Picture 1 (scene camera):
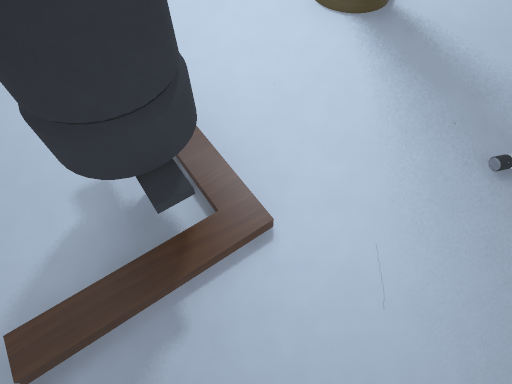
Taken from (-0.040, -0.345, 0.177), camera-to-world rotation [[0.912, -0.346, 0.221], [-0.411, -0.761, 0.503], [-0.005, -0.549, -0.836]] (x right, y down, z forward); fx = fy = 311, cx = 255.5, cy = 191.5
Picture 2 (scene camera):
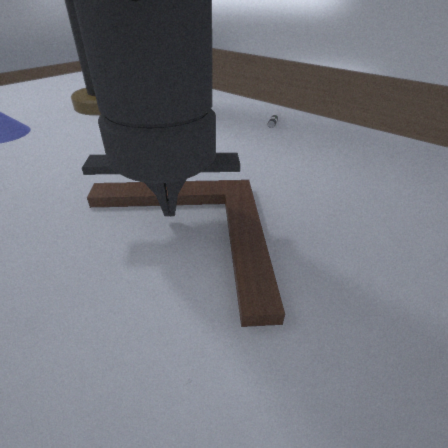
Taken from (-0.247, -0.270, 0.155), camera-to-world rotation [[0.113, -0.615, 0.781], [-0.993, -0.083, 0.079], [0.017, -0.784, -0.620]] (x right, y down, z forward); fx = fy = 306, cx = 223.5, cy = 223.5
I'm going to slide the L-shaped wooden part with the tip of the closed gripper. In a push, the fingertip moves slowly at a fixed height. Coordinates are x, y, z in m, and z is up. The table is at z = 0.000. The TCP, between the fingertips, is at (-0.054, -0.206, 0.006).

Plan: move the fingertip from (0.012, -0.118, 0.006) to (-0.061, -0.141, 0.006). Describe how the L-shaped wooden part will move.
It slides, and turns counterclockwise by about 20° (seen from above).
